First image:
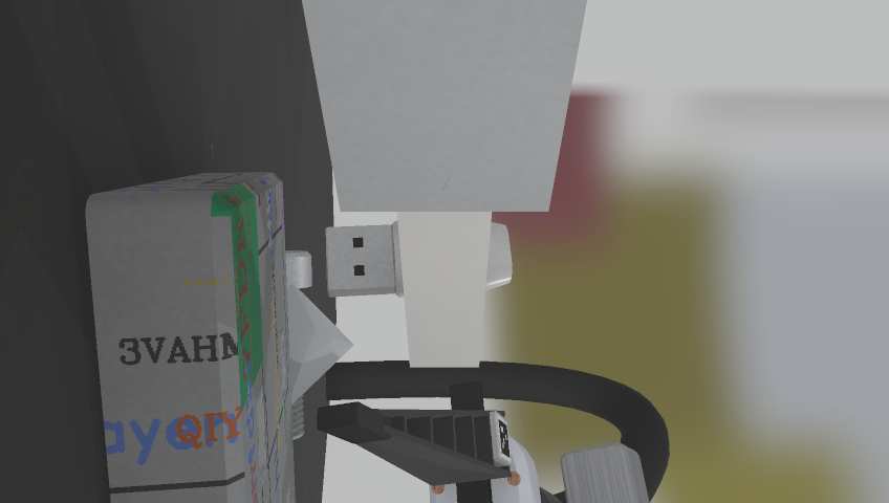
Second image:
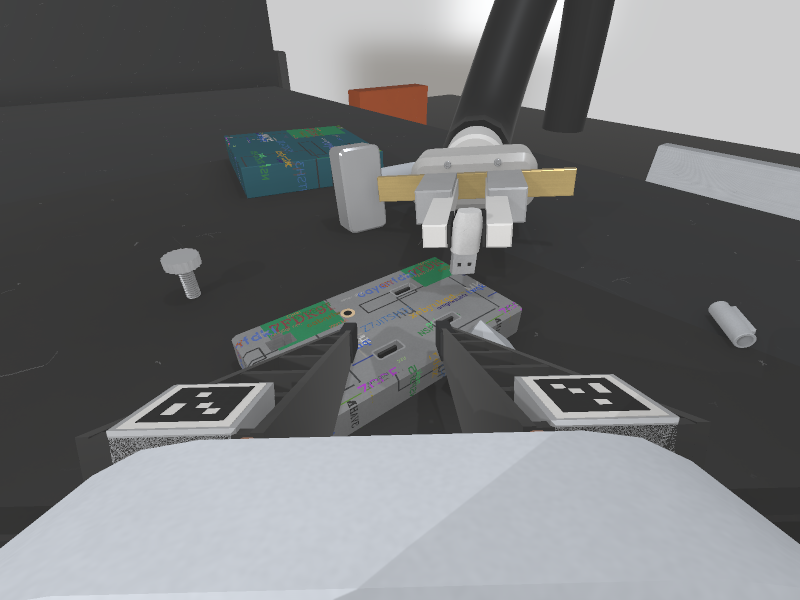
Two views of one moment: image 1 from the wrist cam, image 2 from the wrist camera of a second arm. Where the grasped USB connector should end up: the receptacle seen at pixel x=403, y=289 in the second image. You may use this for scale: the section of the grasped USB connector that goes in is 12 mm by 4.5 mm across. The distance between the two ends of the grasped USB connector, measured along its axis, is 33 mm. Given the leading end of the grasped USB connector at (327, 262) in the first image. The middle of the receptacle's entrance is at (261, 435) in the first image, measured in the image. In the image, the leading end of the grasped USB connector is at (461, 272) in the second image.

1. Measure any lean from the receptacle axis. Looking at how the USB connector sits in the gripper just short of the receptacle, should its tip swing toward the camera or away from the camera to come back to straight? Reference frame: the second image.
Its tip should swing 2° away from the camera.
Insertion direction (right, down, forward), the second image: [-0.01, 0.81, 0.59]
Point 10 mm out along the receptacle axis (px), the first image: (326, 431)
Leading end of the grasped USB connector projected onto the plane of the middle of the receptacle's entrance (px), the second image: (459, 288)
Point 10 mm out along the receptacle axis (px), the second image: (403, 273)
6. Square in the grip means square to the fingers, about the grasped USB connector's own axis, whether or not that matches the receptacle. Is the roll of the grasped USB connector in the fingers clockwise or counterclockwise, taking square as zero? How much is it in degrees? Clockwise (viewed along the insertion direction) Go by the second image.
Counterclockwise, 18°
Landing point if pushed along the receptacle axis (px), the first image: (269, 263)
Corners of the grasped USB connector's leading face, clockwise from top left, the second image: (449, 270), (471, 269), (474, 273), (451, 274)
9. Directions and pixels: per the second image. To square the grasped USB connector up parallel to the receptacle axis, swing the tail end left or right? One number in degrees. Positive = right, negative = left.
-1
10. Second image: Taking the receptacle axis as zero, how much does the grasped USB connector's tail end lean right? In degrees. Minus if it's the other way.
1
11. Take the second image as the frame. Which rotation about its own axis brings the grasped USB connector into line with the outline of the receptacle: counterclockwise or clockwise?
Counterclockwise
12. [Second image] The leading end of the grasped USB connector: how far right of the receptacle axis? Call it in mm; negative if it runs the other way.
30
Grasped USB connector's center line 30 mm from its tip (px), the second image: (468, 216)
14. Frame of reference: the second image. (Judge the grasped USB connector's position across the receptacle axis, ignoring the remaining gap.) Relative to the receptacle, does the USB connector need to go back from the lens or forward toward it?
Forward toward the lens, 4 mm.
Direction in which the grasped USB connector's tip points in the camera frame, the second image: [-0.02, 0.82, 0.57]
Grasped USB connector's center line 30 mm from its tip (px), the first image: (490, 254)
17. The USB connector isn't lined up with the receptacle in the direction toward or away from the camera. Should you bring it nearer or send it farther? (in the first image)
Nearer
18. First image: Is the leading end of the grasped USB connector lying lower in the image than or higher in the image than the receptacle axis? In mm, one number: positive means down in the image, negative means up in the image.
-28
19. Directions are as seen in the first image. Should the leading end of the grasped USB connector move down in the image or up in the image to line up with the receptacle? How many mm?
Down, 28 mm
